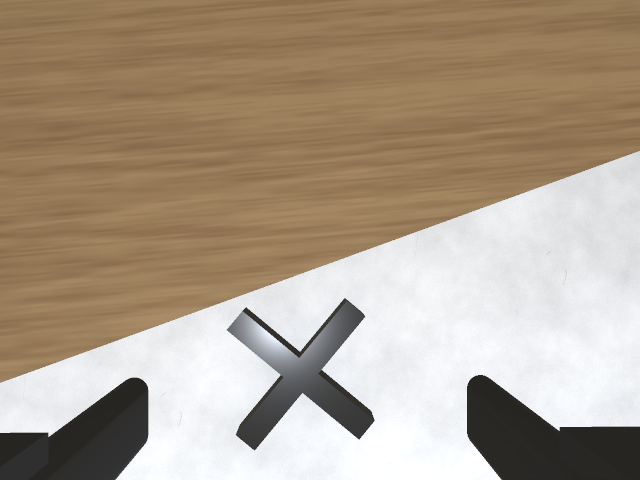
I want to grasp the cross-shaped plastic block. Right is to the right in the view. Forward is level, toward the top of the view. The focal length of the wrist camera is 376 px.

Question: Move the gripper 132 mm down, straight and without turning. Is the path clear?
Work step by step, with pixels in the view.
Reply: Path of the gripper's tip: (309, 410) to (310, 320)
Height above the table: 175 mm to 42 mm
Nothing is in the way.
Answer: Yes.

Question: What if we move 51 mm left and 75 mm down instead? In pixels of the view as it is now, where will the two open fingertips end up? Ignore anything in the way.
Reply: (111, 345) and (305, 344)

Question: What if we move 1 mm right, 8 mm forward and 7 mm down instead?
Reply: (163, 377) and (460, 375)

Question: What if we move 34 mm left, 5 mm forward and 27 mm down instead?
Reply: (89, 365) and (347, 363)

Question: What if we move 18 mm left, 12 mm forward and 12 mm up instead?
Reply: (63, 386) and (419, 383)

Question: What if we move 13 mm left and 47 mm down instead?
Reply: (167, 362) and (392, 361)

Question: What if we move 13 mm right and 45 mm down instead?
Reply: (227, 364) and (453, 362)

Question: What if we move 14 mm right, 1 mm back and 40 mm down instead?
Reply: (227, 369) and (460, 368)
